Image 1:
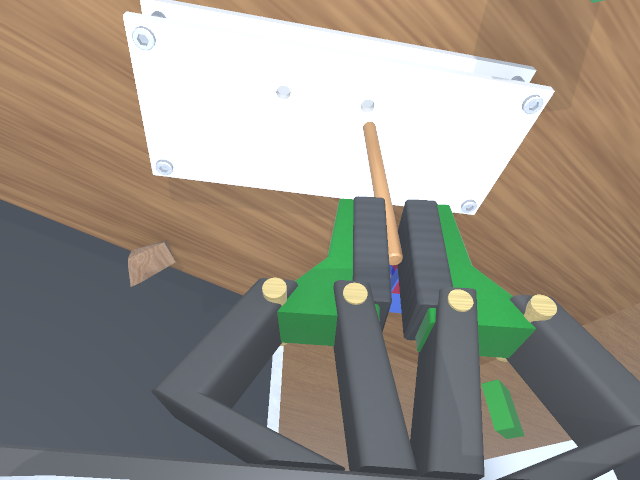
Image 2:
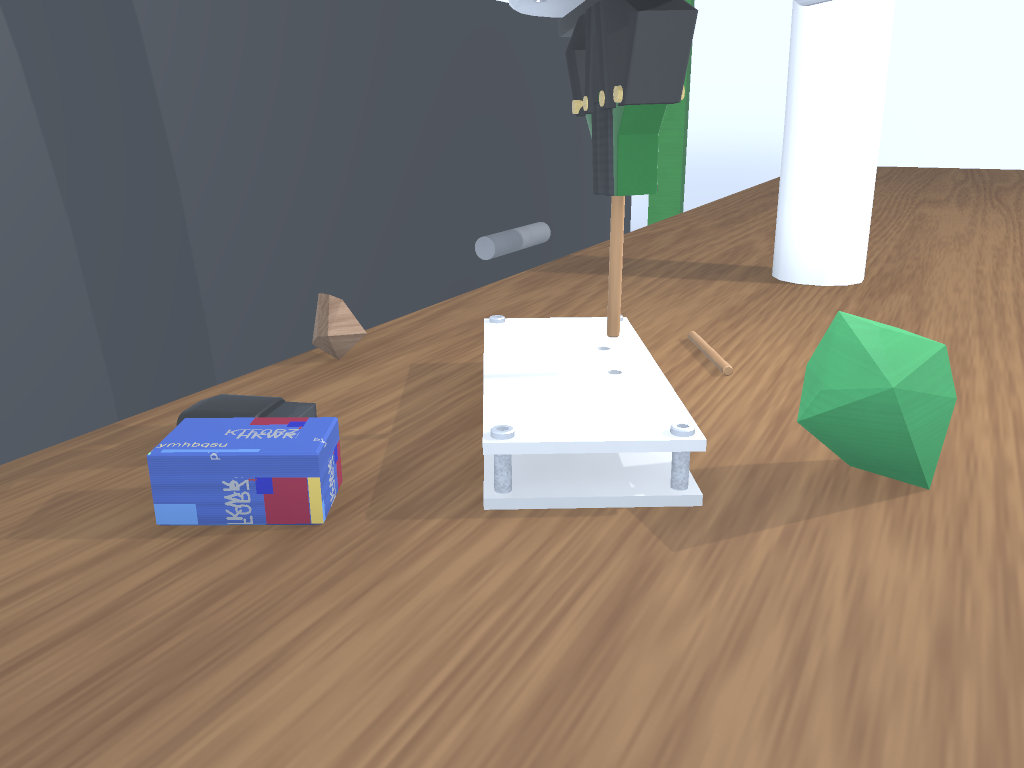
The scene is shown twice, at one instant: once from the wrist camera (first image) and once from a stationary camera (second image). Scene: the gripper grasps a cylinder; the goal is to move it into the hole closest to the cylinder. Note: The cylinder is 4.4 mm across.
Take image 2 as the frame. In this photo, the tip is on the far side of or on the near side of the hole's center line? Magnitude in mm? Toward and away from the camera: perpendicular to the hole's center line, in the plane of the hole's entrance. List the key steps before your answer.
Image 2: tip at [613, 336], hole at [614, 372]
Image 1: tip at [369, 126], hole at [367, 106]
Let g be the gap along the axis, d the offset away from image 2's camera, and s the offset to the right in image 2
s ≈ -0.9 mm
In image 2 it looks 12.2 mm out along the axis: 0.96 g + 0.29 d = 12.2
In image 1 it looks -0.7 mm across the axis (right is positive): -0.84 d + 0.54 s = -0.7
Solving: g = 12.6 mm, d = 0.3 mm
Answer: 0.3 mm to the far side
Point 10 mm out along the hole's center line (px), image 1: [370, 120]
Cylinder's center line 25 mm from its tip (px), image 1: [377, 172]
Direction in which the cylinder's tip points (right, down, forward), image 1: [-0.01, -0.74, 0.68]
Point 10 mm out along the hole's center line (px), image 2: [615, 344]
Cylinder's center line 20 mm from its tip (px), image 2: [615, 277]
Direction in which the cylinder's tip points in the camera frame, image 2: [0.00, 0.95, 0.31]
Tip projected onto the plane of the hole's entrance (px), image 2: [612, 371]
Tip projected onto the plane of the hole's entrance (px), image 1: [365, 107]
